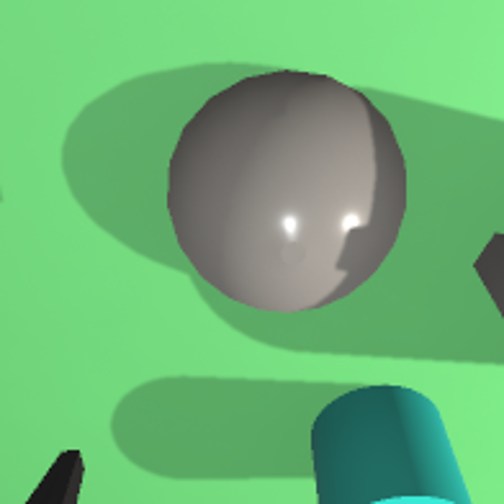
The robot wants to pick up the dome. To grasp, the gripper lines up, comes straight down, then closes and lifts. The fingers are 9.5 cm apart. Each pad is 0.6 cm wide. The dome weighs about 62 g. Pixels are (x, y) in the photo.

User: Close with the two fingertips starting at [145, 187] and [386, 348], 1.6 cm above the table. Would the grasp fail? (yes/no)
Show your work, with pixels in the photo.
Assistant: Way in: clear.
The fingers overlap it by 1.8 cm from their tips.
They meet a corner or a slope.
That's too steep for friction to hold.
Answer: yes
